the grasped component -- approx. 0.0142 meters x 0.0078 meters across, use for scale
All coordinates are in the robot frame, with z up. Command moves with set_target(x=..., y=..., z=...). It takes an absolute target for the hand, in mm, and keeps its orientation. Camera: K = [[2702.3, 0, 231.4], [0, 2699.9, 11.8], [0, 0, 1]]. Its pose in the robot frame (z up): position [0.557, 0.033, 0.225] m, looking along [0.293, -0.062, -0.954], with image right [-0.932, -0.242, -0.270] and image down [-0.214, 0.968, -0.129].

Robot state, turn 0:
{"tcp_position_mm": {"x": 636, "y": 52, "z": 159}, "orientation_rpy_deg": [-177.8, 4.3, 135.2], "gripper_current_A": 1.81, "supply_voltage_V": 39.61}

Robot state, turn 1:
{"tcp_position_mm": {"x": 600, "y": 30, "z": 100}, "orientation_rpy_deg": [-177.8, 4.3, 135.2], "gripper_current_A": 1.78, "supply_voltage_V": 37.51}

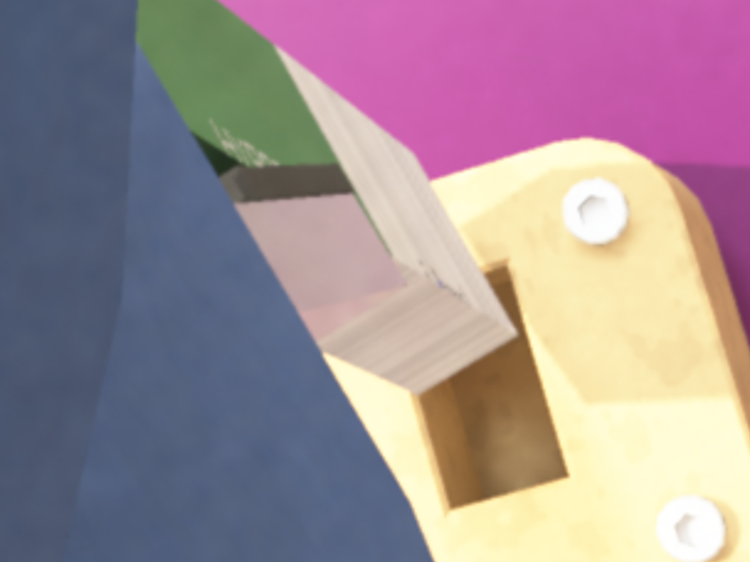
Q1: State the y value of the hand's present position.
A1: 30 mm
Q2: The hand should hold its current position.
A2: set_target(x=600, y=30, z=100)
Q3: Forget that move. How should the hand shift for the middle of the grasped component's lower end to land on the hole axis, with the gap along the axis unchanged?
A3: set_target(x=596, y=37, z=100)
